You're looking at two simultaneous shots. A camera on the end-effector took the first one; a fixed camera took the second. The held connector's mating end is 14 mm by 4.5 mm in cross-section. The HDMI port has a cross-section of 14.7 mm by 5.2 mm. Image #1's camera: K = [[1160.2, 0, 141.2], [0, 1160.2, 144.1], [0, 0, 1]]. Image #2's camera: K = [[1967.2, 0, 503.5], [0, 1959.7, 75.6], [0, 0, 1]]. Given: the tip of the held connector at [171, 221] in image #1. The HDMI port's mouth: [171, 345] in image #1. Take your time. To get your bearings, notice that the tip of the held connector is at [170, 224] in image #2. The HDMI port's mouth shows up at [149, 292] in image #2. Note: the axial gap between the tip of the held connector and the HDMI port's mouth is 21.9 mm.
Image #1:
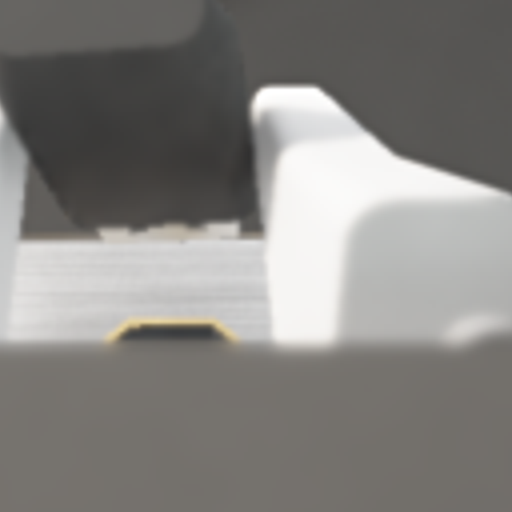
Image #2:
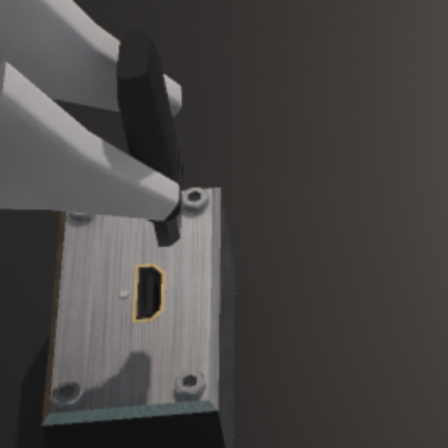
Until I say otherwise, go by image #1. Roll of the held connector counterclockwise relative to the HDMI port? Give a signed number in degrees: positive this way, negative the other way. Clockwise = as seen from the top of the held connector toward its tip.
0

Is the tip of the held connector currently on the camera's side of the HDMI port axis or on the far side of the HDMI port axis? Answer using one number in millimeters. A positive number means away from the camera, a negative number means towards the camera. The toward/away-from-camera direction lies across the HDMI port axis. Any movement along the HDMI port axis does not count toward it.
+7.6

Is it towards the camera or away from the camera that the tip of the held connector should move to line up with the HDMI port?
Towards

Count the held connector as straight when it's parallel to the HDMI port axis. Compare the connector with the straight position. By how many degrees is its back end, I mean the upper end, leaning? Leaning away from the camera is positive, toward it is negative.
-2°

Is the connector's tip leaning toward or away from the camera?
It's leaning away from the camera.

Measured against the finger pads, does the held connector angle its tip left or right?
Right

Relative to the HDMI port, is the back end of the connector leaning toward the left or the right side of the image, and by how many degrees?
Toward the left side, 7 degrees

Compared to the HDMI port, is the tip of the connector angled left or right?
Right.
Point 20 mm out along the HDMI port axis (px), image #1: [170, 296]
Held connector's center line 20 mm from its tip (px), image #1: [144, 150]
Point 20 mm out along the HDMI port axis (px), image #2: [135, 232]
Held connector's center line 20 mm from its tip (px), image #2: [155, 152]
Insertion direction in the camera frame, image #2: [0.02, 0.71, 0.70]
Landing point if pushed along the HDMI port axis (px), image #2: [184, 290]
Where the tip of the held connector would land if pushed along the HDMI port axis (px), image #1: [173, 284]
